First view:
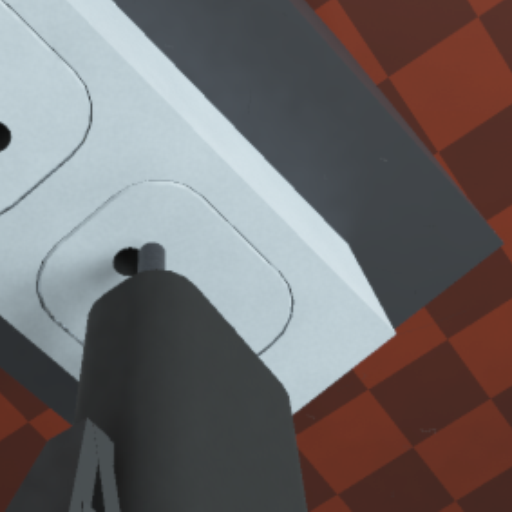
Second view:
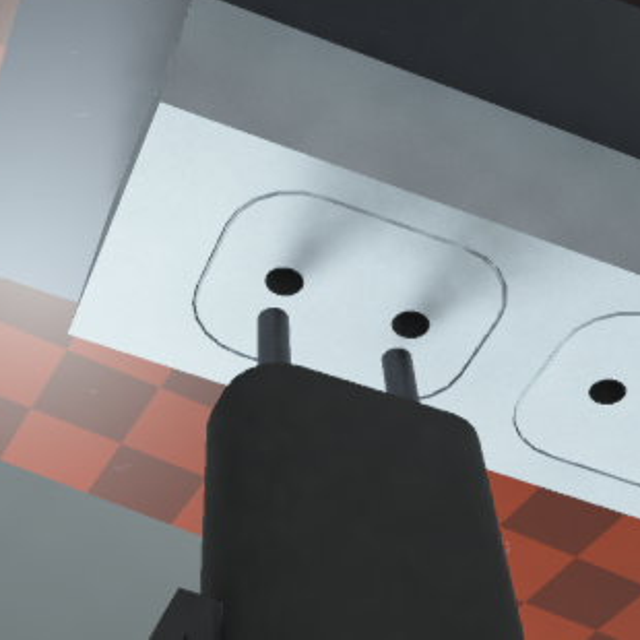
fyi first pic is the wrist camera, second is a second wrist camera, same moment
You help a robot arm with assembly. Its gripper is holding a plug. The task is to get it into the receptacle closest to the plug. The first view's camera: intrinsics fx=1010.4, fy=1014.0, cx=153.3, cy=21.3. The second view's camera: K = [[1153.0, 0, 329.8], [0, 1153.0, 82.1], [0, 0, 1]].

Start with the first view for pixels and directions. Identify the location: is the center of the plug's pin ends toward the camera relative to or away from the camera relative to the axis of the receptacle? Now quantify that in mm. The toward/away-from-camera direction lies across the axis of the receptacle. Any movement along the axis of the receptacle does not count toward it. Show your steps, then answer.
The first view: tip at [188, 292], receptacle at [167, 296]
The second view: tip at [335, 337], receptacle at [348, 303]
Let g be the gap along the axis, d the offset away from the first view's camera, and s the offset to the right in the first view
s ≈ 3.4 mm
In the first view it looks 0.1 mm out along the axis: 0.58 g + 0.81 d - 0.01 s = 0.1
In the second view it looks 4.7 mm out along the axis: 0.7 g - 0.55 d + 0.46 s = 4.7
Solving: g = 3.0 mm, d = -1.9 mm
Answer: Toward, 1.9 mm
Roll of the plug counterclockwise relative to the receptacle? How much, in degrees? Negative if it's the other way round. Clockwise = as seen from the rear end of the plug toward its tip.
-3
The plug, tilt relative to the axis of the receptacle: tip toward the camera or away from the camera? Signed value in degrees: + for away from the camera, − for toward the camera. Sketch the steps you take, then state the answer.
If it were straight, the plug would be seen about 36° from end-on
It's seen about 34° from end-on
Its rear end leans 36 - 34 = 2° toward the camera, so its tip points away from the camera
Answer: 2
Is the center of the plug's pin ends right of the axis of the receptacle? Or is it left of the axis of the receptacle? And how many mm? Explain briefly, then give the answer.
Tip at [188, 292], receptacle at [167, 296]
Gap along the axis ≈ 3.0 mm
Pushed straight in, it lands at [185, 282]
Its miss has a component of 20.9 px right
Scale that way ≈ 6.07 px/mm
Offset = 20.9 / 6.07 = 3.4 mm
Answer: Right, 3.4 mm
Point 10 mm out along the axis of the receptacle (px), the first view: [175, 334]
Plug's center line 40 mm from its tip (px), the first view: [192, 481]
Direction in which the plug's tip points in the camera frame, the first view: [0.02, -0.33, 0.94]
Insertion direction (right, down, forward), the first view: [-0.11, -0.33, 0.94]
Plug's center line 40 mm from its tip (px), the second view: [359, 591]
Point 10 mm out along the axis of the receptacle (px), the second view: [344, 357]
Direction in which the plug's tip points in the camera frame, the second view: [-0.06, -0.50, 0.86]
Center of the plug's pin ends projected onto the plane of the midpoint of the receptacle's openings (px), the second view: [336, 321]
